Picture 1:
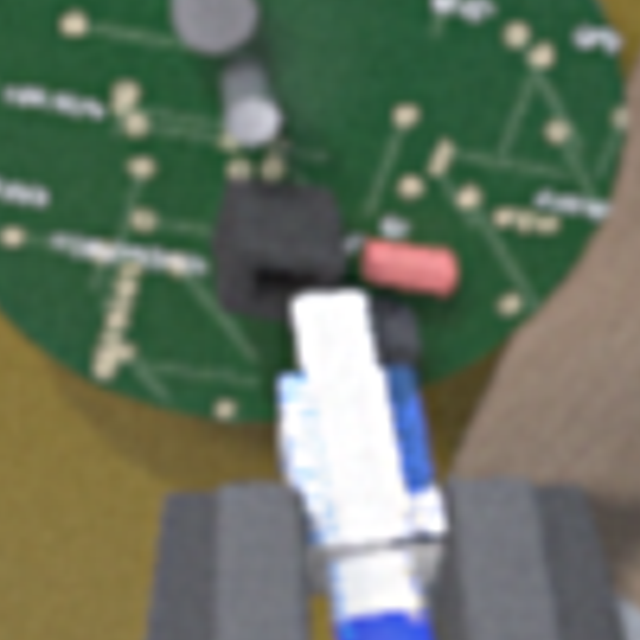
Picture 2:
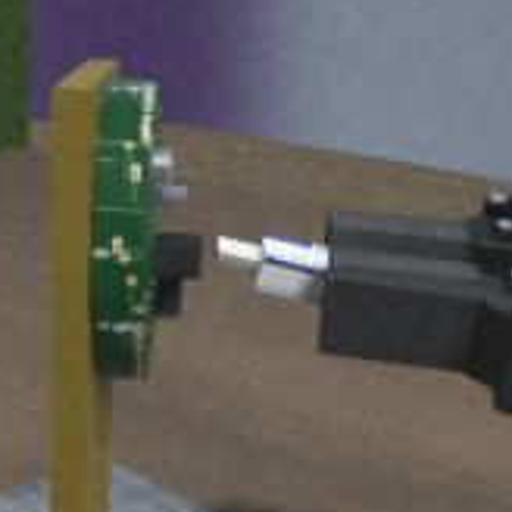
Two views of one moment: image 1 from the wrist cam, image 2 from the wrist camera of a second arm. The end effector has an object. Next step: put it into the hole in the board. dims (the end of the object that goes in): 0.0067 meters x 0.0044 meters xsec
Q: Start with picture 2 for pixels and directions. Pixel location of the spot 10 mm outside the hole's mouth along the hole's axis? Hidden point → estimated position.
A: [242, 258]

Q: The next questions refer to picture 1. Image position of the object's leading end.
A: [328, 309]

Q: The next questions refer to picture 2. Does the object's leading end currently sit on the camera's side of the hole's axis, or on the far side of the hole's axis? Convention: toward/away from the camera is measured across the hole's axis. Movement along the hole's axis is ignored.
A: Far side

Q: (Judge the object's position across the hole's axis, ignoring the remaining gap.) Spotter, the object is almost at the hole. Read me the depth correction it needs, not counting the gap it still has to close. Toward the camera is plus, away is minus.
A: +3.8 mm

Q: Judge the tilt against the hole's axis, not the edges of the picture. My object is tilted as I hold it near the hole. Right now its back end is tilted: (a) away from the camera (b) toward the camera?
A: a

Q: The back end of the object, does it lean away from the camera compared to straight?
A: Yes

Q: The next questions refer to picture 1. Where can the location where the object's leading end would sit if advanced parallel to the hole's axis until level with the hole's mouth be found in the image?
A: [324, 286]

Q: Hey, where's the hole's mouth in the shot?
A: [282, 287]

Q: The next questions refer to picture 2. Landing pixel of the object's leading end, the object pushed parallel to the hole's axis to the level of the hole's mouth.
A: [202, 249]

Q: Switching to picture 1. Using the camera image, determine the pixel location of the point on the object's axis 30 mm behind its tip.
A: [374, 581]

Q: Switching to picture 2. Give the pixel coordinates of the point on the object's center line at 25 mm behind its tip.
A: [309, 272]

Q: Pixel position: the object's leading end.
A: [216, 249]

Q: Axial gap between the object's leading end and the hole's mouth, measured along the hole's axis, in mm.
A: 3.5 mm

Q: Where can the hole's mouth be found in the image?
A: [201, 256]

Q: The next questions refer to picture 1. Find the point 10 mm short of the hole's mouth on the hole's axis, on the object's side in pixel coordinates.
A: [291, 353]

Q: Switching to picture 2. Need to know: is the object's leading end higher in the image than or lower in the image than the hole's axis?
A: Higher

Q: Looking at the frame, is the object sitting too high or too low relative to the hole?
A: Too high

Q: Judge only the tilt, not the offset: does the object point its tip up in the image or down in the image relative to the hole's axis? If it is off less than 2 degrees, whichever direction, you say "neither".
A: Up

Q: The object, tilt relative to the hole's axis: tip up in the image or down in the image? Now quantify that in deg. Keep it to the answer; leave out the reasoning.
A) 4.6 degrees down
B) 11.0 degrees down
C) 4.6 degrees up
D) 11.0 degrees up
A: D

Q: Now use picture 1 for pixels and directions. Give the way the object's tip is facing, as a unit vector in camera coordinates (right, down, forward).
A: [-0.11, -0.75, 0.65]

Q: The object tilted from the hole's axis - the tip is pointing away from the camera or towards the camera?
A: Towards

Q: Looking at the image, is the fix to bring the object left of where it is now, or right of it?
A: The fix is to bring it left.

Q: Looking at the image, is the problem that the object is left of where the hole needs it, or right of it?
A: It's right of it.
